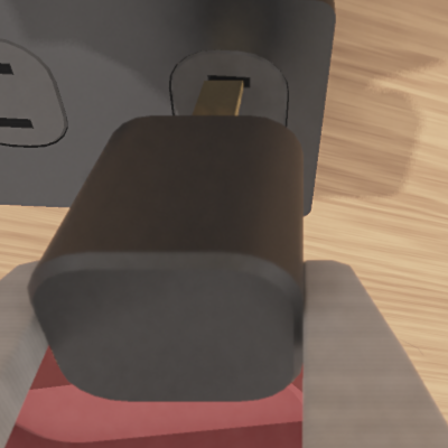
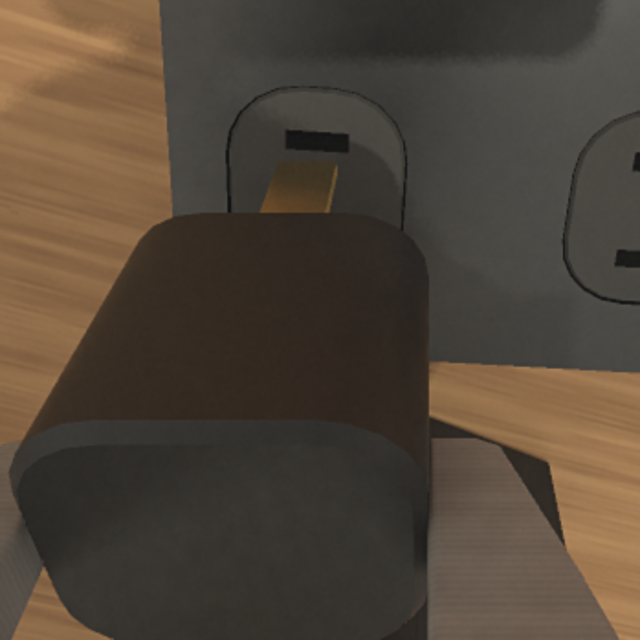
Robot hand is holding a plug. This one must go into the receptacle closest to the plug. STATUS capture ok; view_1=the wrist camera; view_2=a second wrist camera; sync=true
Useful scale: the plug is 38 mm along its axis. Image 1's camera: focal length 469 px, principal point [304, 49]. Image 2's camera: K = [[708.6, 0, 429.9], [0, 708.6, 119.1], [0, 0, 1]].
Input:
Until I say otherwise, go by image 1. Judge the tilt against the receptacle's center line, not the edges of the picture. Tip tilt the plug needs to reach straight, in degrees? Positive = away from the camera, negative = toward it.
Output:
-7°
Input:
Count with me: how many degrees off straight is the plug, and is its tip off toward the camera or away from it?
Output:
7 degrees, away from the camera.
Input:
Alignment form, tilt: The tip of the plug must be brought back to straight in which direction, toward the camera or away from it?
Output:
The tip must be brought back 7° toward the camera.
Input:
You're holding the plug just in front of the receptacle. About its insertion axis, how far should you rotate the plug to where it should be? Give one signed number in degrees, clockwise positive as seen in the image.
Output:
+4°
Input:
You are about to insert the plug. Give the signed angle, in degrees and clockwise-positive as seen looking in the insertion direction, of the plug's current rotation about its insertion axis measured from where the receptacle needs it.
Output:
-4°
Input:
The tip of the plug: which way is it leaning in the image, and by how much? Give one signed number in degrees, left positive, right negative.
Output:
-2°
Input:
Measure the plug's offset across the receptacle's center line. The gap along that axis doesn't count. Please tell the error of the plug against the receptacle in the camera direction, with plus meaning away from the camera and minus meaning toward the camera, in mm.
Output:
-1.3 mm
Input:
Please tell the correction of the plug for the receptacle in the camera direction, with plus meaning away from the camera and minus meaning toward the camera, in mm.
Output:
+1.3 mm
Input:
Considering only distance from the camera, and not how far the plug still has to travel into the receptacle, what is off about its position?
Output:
It is too close to the camera
